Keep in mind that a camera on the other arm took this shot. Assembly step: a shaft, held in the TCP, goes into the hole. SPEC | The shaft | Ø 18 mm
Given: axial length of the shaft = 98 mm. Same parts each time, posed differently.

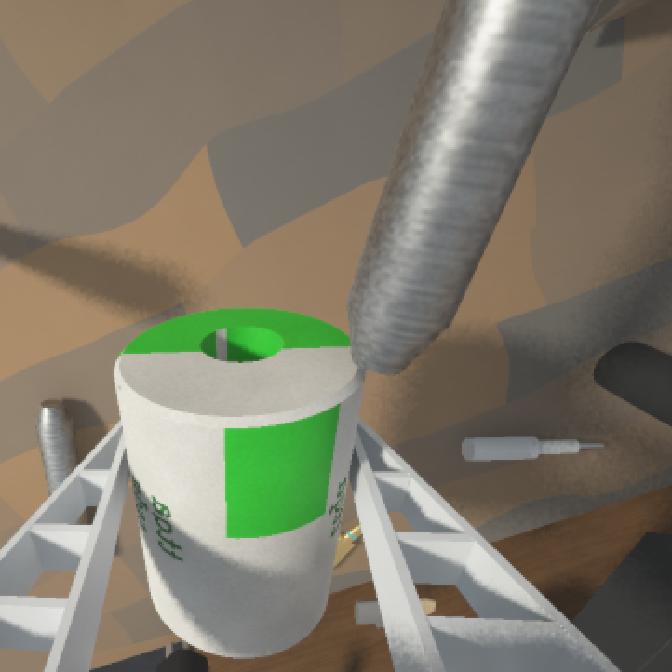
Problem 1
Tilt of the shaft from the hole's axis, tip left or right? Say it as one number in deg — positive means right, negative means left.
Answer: -11
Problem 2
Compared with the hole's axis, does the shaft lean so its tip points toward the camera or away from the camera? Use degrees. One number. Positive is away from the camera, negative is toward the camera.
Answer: -6
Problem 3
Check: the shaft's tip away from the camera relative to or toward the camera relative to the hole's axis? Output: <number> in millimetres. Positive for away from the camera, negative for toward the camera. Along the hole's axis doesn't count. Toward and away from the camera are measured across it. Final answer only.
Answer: -10

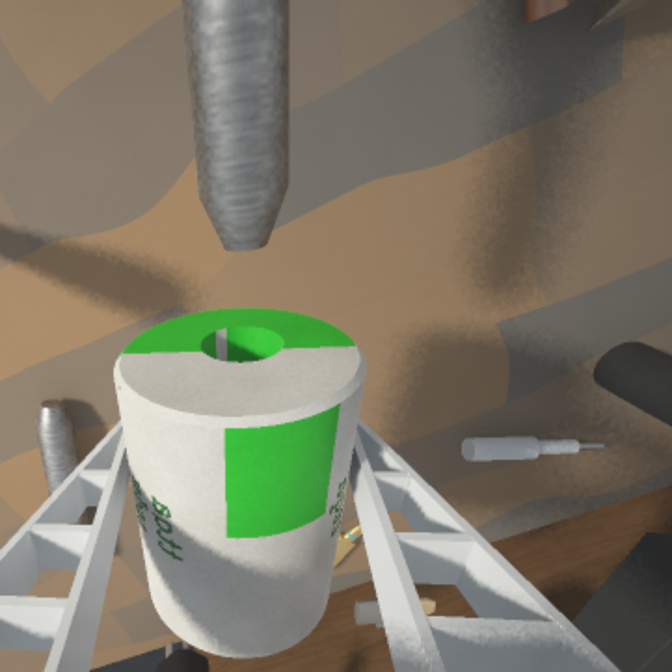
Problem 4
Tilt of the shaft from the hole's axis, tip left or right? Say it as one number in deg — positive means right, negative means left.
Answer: 3
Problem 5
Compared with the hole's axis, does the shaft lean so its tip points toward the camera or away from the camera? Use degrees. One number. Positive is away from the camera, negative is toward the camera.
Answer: -1
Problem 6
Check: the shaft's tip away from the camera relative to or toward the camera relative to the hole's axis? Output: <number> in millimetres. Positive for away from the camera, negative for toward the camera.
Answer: 8

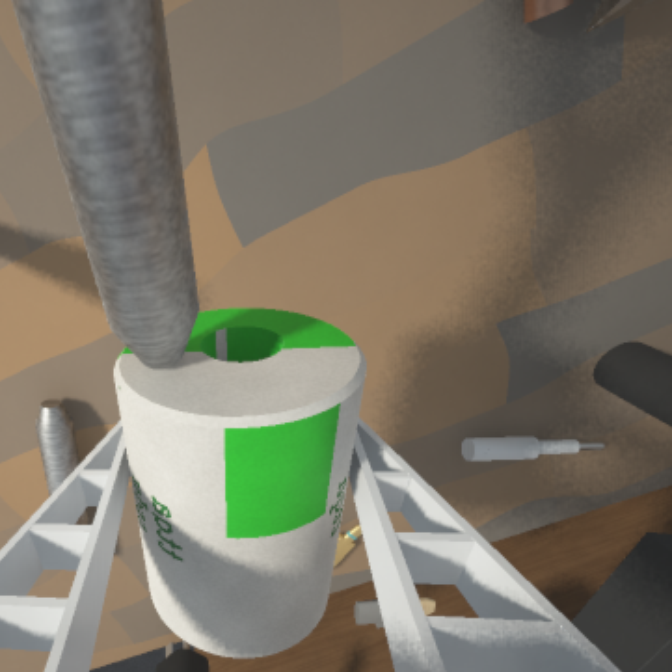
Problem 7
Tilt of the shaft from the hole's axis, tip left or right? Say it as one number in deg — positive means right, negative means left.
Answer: 3
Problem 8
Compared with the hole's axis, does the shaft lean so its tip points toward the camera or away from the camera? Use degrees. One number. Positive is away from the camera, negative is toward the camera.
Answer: 15
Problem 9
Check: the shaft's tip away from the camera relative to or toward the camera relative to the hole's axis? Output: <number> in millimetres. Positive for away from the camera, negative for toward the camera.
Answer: -8

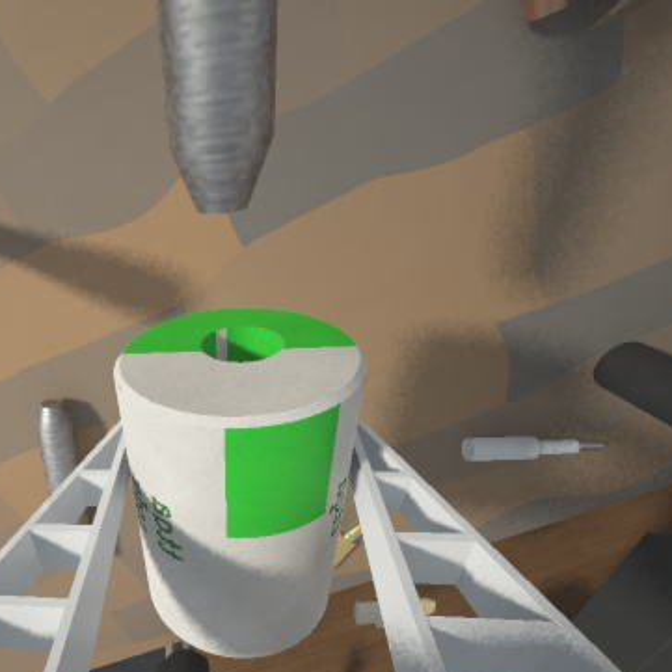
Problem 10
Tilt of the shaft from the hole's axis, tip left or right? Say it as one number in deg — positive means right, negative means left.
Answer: 1
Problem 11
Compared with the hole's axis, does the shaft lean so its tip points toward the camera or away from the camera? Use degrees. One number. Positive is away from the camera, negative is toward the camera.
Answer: -1
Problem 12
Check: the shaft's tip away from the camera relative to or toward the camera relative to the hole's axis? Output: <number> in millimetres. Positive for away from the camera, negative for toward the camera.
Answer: -5

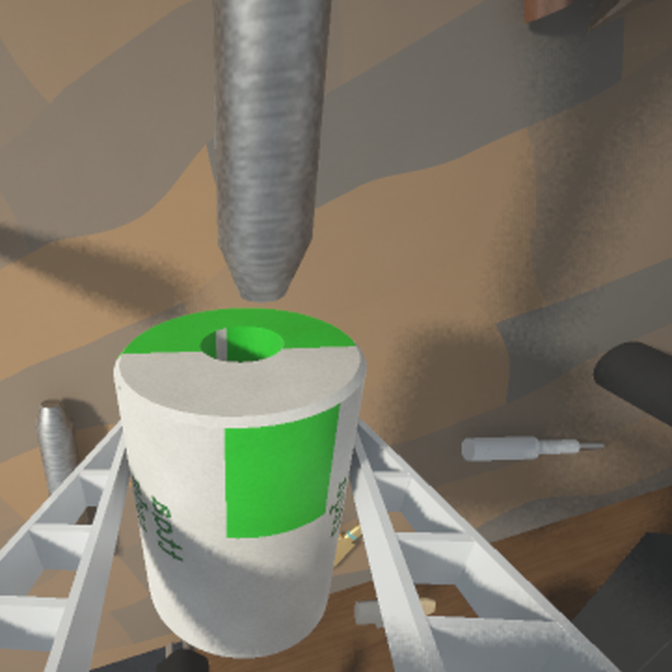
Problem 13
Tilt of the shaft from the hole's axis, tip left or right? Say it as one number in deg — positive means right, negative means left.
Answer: 0
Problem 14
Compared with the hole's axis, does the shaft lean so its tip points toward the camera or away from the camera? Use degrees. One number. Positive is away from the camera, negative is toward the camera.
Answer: 0
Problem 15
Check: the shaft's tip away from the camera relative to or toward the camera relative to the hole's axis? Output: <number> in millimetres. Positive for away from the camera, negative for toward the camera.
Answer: -1

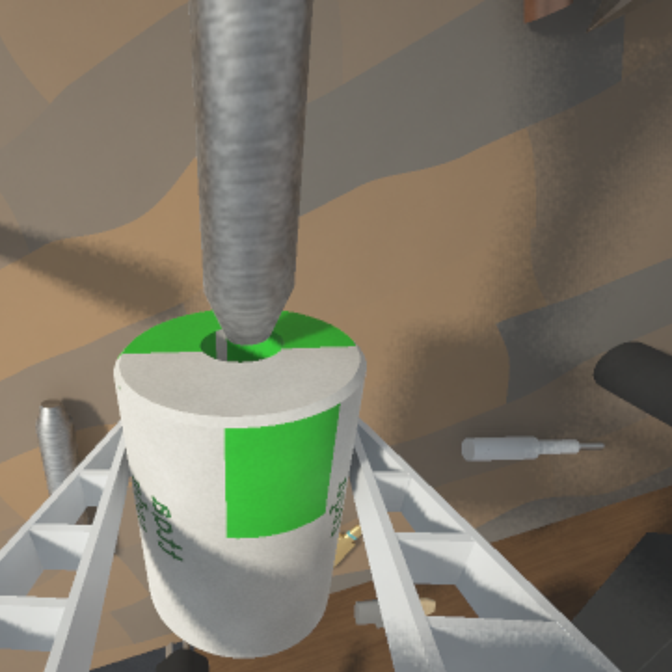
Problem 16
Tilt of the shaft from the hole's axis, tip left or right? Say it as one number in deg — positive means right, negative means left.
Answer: 0
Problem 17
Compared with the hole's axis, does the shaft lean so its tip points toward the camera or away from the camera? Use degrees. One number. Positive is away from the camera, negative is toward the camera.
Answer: 3
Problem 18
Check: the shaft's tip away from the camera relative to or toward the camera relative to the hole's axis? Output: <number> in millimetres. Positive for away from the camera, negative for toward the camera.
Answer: -3

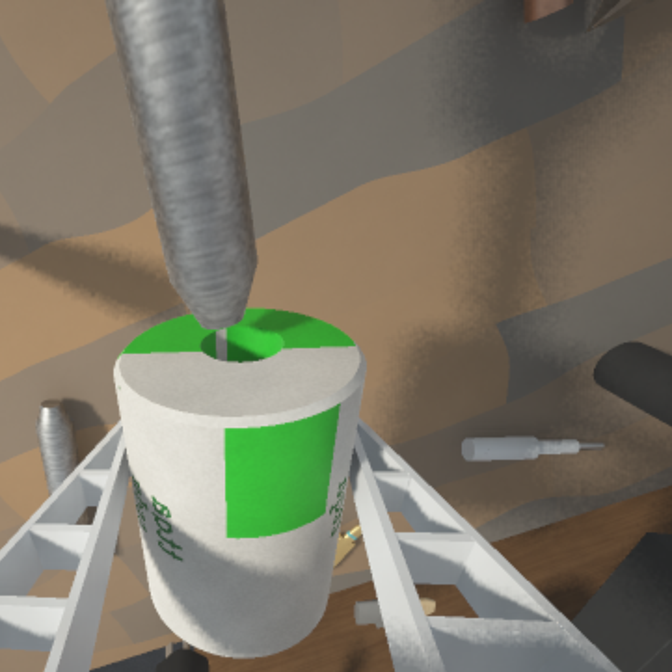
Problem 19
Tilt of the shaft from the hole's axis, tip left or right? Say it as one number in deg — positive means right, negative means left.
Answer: 8
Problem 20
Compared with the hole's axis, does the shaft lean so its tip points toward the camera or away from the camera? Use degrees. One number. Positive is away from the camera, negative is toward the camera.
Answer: -1
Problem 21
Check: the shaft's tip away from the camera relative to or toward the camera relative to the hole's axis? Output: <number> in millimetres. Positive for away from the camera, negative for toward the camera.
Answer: -2

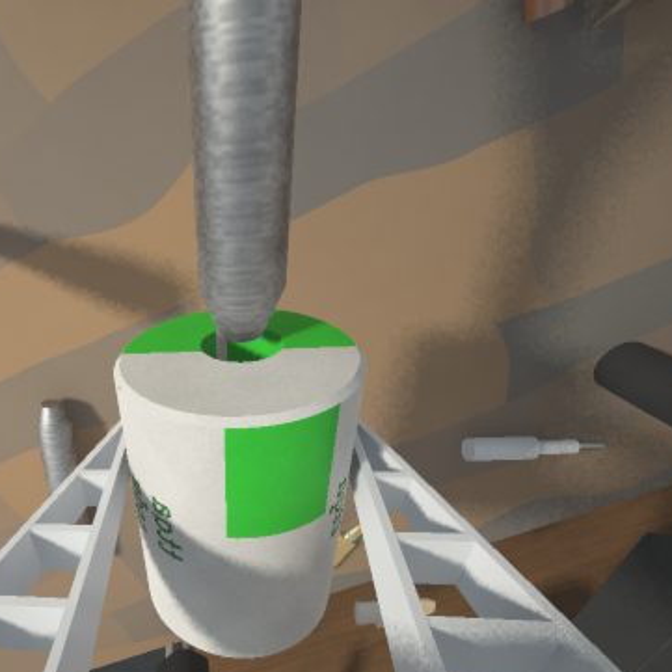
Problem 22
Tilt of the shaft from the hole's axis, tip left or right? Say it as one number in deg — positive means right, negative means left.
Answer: 0
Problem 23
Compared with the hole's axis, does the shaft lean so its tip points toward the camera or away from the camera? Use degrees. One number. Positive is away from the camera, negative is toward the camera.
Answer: 0
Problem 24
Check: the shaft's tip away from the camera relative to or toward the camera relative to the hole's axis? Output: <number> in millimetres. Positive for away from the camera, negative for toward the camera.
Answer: 0
